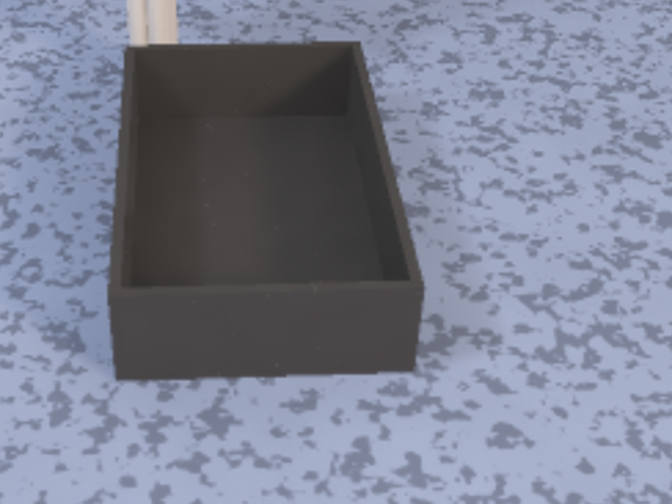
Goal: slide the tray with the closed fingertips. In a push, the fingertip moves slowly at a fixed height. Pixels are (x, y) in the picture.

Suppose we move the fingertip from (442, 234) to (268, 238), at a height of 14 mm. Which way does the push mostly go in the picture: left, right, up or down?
left

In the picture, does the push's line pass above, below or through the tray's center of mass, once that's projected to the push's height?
Below it

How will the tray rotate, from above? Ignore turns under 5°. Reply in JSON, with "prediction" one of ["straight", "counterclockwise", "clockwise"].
{"prediction": "clockwise"}
